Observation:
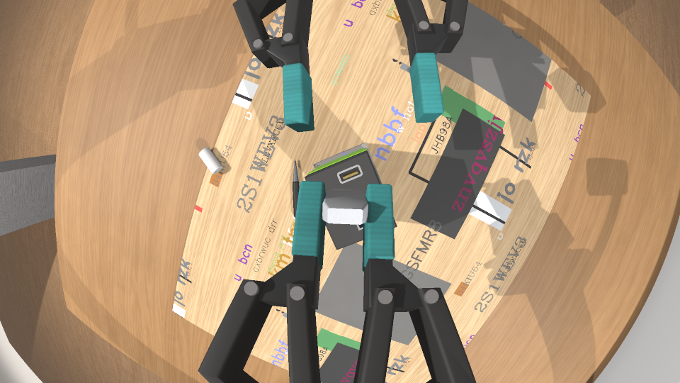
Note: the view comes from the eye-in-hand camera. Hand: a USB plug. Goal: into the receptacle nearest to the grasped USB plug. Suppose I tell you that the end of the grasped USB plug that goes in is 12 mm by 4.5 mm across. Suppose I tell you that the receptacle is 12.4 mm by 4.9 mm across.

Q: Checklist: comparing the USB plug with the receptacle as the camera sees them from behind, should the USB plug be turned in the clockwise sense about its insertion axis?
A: No

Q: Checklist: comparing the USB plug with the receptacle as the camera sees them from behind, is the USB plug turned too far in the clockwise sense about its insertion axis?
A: Yes

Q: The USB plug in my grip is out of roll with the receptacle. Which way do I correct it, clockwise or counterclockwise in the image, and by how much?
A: Counterclockwise, by 25.0°.

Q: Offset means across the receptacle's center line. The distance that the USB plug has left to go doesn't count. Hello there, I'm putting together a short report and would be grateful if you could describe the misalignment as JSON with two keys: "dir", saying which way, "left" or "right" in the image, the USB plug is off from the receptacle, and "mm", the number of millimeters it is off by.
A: {"dir": "left", "mm": 1.6}

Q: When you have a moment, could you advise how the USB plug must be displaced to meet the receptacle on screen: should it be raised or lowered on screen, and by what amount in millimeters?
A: Raised, 5.4 mm

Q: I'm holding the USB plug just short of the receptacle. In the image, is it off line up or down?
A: down

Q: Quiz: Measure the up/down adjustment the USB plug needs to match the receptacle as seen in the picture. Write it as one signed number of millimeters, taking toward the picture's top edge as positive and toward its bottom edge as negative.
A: +5.4 mm
